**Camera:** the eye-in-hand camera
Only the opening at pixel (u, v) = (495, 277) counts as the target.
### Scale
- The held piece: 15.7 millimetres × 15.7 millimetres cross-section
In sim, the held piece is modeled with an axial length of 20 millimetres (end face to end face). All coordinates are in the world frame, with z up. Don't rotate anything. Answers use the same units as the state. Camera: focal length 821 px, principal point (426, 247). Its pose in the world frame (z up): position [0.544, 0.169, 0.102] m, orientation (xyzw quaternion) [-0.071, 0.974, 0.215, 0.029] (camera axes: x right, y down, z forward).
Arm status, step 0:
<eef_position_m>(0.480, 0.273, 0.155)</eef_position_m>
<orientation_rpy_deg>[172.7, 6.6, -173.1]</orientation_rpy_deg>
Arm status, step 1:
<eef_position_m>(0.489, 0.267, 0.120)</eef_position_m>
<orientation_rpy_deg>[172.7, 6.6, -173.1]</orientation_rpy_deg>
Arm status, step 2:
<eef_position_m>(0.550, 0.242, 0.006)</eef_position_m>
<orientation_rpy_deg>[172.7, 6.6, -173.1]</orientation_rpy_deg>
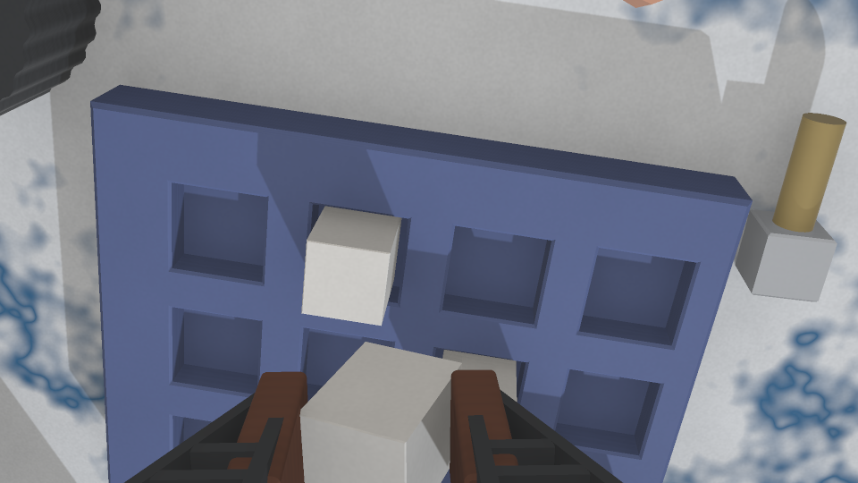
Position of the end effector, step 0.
(0.480, 0.273, 0.155)

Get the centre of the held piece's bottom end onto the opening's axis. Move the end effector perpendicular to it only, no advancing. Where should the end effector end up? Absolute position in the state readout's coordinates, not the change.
(0.538, 0.242, 0.006)
